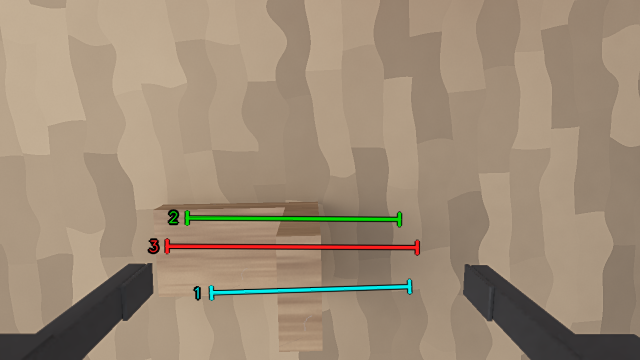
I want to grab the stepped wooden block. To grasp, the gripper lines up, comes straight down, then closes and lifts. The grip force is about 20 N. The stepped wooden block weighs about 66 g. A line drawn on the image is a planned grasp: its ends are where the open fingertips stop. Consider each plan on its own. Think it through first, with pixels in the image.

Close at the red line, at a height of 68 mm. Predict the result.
Open fingertips: [167, 246] and [417, 247]
Way in: clear.
The fingers overlap it by 6 mm from their tips.
Width at the pads: 17 mm
Once gripped, the pads press on it head-on.
Weight: about 66 g
Center of mass: [264, 256], 26 mm horizontally from the middle of where it's gripped
The pads can hold that.
Answer: It's held firmly, and lifts cleanly.

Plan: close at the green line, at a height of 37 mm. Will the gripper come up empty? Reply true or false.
Open fingertips: [187, 217] and [399, 219]
Way in: clear.
The fingers overlap it by 36 mm from their tips.
Width at the pads: 17 mm
Once gripped, the pads press on it head-on.
Weight: about 66 g
Center of mass: [264, 256], 30 mm horizontally from the middle of where it's gripped
The pads can hold that.
Answer: false
